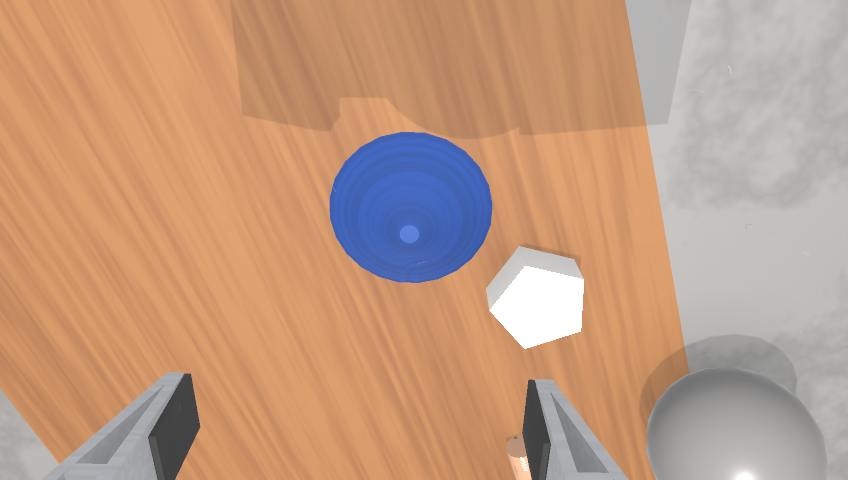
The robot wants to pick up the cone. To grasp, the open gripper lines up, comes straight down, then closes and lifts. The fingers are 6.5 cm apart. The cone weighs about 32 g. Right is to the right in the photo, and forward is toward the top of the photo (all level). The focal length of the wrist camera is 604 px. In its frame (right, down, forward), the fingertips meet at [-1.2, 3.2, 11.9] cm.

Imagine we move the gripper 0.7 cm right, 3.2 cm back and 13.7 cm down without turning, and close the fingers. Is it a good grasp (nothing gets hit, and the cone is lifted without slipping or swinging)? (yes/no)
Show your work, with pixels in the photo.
Open fingertips: [335, 245] and [488, 248]
Their height above the table: 1.4 cm
Way in: clear.
The fingers overlap it by 0.9 cm from their tips.
They meet a corner or a slope.
That's too steep for friction to hold.
Answer: no
